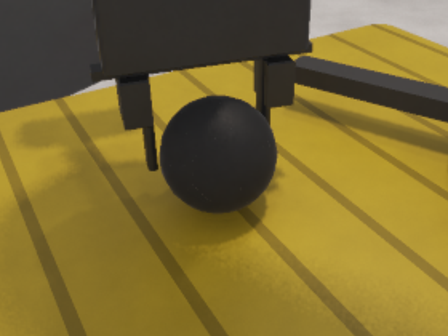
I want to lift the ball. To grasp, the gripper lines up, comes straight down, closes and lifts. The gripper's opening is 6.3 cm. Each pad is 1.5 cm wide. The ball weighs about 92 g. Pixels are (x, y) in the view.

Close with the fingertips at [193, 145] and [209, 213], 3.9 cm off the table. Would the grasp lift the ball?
No
